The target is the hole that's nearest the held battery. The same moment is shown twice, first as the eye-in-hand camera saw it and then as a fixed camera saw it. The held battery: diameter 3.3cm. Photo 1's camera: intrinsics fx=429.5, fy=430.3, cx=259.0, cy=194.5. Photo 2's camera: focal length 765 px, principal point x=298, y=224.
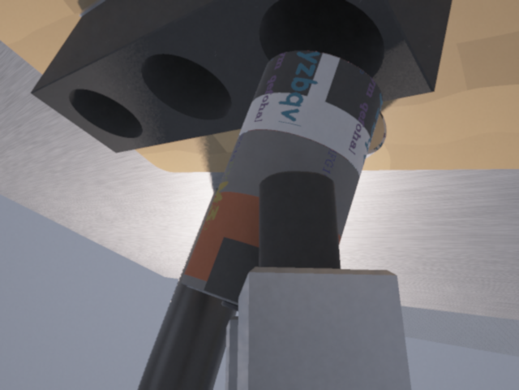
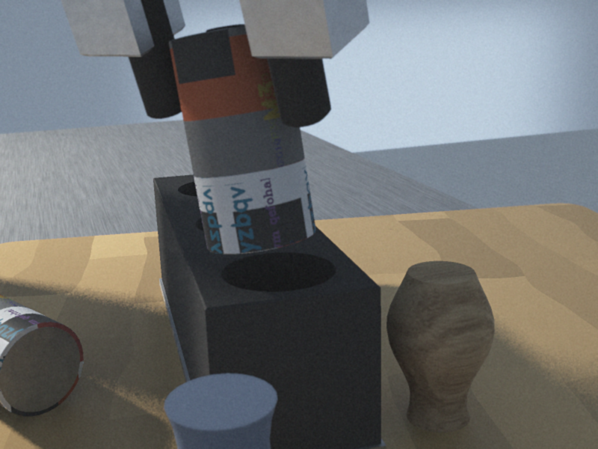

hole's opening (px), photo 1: x=319, y=47
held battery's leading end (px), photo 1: x=322, y=89
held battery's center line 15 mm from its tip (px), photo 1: x=305, y=137
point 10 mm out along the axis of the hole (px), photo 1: x=309, y=75
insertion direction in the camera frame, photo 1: [0.31, -0.87, 0.39]
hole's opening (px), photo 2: x=278, y=270
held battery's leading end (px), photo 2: x=261, y=239
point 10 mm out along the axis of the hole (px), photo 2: x=277, y=239
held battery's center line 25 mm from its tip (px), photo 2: x=247, y=157
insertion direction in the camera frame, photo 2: [0.03, 0.96, 0.28]
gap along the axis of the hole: 11 mm
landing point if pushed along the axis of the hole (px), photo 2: x=263, y=273
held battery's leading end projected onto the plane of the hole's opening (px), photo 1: x=332, y=59
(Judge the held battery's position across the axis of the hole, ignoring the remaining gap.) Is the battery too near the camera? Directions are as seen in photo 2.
Yes
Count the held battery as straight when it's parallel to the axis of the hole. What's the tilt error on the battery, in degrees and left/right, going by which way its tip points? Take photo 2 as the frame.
7° right
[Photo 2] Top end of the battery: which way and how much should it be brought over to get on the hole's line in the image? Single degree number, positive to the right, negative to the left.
7°
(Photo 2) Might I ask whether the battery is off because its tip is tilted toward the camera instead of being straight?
Yes
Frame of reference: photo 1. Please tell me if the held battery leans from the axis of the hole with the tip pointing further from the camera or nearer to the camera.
nearer
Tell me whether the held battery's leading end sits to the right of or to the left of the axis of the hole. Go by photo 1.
right
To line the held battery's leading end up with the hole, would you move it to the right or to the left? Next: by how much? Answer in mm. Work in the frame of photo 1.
left, 4 mm
